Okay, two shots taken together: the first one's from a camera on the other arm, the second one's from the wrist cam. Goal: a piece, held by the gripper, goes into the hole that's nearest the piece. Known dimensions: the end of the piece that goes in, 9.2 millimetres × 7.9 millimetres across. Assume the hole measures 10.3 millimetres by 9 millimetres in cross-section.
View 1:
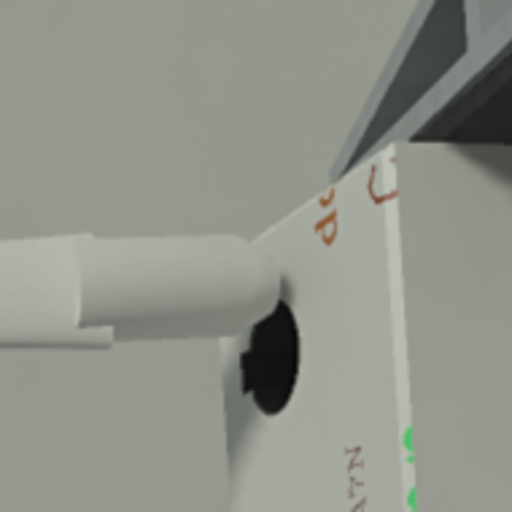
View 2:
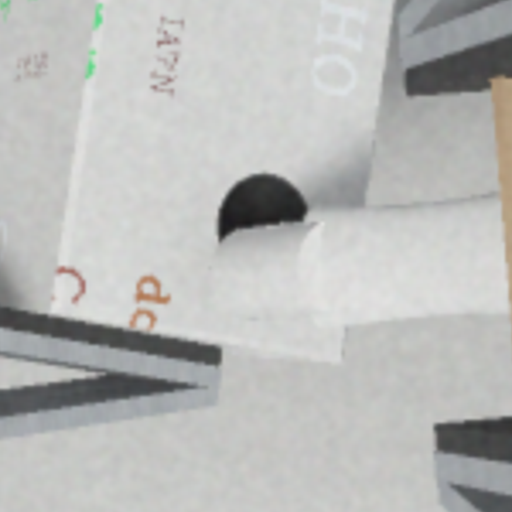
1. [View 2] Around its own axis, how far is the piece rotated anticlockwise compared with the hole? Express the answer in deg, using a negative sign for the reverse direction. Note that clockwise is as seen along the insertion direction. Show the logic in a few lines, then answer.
Across its tip, its midline runs from (230, 248) to (235, 303)
Matched to the hole, that would run from (236, 249) to (229, 302)
So it's rolled about 14° anticlockwise
=> +14

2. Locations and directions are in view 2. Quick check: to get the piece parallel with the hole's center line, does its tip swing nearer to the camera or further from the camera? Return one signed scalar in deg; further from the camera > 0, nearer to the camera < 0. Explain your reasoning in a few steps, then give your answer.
Tip at (232, 275)
30 mm back along its center line: (432, 259)
If it were straight, that would be at (432, 276)
The difference has a component of 0.8 px further from the camera
At about 11.59 px/mm, that's 0.8 / 11.59 = 0.1 mm
Its tail end leans asin(0.1 / 30) = 0° that way
=> 0

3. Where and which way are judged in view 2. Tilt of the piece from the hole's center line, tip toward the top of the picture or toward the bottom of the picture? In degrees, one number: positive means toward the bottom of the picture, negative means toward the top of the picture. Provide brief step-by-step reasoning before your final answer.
Tip at (232, 275)
30 mm back along its center line: (432, 259)
If it were straight, that would be at (432, 276)
The difference has a component of 16.9 px toward the top of the picture
At about 13.47 px/mm, that's 16.9 / 13.47 = 1.3 mm
Its tail end leans asin(1.3 / 30) = 2° that way, so its tip points toward the bottom of the picture
=> +2

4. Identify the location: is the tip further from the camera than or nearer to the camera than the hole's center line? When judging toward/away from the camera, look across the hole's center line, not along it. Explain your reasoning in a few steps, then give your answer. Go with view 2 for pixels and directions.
View 2: tip at (232, 275), hole at (264, 226)
View 1: tip at (266, 284), hole at (273, 357)
Let g be the gap along the axis, d the offset away from view 2's camera, and s the offset downward in view 2
s ≈ 4.3 mm
In view 2 it looks -2.9 mm out along the axis: 0.5 g + 0.87 d - 0.02 s = -2.9
In view 1 it looks 0.8 mm out along the axis: 0.89 g + 0.41 d + 0.19 s = 0.8
Solving: g = 2.0 mm, d = -4.4 mm
=> nearer

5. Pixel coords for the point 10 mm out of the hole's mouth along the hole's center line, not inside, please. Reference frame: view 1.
(161, 358)

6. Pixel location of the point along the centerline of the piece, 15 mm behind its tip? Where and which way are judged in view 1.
(93, 291)

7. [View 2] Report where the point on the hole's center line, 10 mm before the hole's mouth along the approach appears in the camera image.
(324, 223)

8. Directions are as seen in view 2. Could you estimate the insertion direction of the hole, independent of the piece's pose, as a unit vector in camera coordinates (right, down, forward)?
[-0.31, -0.01, 0.95]

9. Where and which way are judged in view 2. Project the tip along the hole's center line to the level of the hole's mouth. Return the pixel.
(221, 275)

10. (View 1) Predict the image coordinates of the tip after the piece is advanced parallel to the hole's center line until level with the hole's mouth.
(289, 284)

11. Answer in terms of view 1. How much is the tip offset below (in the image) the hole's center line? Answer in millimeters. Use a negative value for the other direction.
-5.8

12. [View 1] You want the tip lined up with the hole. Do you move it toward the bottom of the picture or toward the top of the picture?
down
